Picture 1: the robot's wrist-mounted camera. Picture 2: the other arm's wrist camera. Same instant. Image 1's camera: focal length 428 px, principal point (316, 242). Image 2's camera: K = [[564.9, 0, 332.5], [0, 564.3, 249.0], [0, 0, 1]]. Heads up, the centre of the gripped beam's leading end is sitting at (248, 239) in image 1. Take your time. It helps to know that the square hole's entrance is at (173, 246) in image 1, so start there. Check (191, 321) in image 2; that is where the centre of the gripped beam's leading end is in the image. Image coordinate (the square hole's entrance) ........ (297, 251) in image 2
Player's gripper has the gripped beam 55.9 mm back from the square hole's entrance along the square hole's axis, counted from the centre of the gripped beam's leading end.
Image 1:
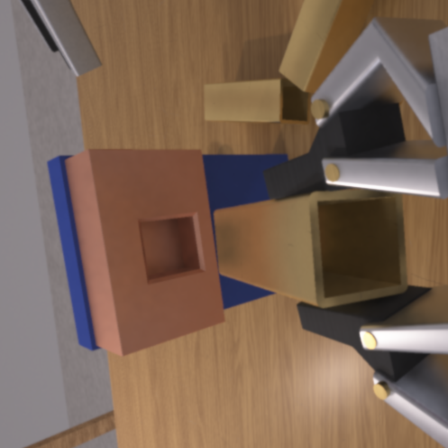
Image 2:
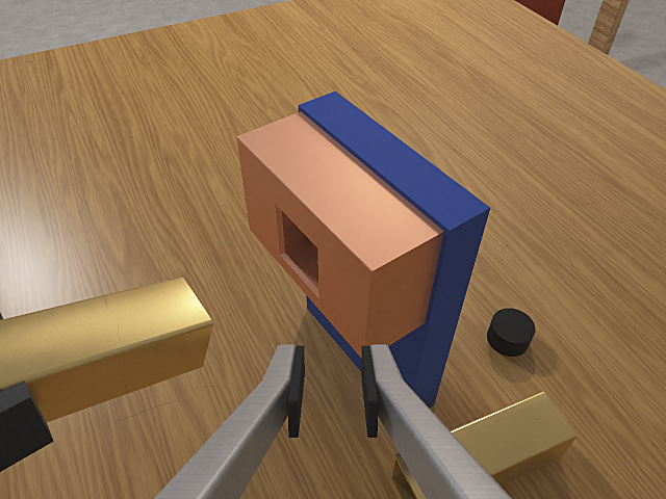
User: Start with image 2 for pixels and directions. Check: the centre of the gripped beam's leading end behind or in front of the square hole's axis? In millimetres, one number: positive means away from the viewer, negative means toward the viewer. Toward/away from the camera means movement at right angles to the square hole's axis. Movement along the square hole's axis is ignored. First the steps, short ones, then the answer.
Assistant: Image 2: tip at (191, 321), square hole at (297, 251)
Image 1: tip at (248, 239), square hole at (173, 246)
Let g be the gap along the axis, d the offset away from image 2's camera, and s the offset downward in image 2
s ≈ 6.6 mm
In image 2 it looks 54.3 mm out along the axis: 0.94 g + 0.35 d = 54.3
In image 1 it looks 33.0 mm out along the axis: 0.46 g + 0.77 d + 0.44 s = 33.0
Solving: g = 55.6 mm, d = 5.9 mm
=> 5.9
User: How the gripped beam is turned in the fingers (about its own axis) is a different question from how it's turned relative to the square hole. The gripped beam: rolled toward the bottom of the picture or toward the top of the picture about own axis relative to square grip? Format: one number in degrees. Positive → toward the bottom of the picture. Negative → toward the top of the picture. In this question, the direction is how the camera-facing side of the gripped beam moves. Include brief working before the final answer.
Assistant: Across its tip, its midline runs from (176, 298) to (207, 346)
Square in the fingers, that would run from (176, 303) to (208, 341)
So it's rolled about 11° toward the bottom of the picture
=> 11
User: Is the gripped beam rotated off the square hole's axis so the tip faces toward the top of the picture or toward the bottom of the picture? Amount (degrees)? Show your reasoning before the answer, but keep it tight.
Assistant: Tip at (191, 321)
50 mm back along its center line: (70, 358)
If it were straight, that would be at (76, 381)
The difference has a component of 23.3 px toward the top of the picture
At about 2.58 px/mm, that's 23.3 / 2.58 = 9.0 mm
Its back end leans asin(9.0 / 50) = 10° that way, so its tip points toward the bottom of the picture
=> down, 10 degrees
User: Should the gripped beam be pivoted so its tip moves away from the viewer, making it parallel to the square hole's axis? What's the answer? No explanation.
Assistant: no
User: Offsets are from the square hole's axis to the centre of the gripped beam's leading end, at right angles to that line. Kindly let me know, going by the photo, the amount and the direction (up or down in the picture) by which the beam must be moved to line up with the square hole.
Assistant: Up, 6.6 mm
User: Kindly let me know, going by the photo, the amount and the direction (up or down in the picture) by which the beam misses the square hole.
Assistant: Down, 6.6 mm
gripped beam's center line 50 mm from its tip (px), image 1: (292, 241)
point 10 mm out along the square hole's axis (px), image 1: (182, 246)
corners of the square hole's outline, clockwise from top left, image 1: (141, 222), (194, 215), (202, 268), (150, 280)
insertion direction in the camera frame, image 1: [-0.72, 0.01, 0.70]
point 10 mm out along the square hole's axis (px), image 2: (278, 260)
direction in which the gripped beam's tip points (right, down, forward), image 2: [0.76, -0.19, 0.62]
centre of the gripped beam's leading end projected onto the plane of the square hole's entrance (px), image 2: (299, 266)
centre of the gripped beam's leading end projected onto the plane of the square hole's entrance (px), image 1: (187, 241)
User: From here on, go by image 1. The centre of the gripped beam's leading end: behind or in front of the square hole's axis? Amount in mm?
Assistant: behind, 8.2 mm
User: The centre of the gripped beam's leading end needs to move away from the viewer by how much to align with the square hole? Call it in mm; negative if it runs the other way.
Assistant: -8.2
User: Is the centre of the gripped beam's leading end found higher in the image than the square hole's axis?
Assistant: yes
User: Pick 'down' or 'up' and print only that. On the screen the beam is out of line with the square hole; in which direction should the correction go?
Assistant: down
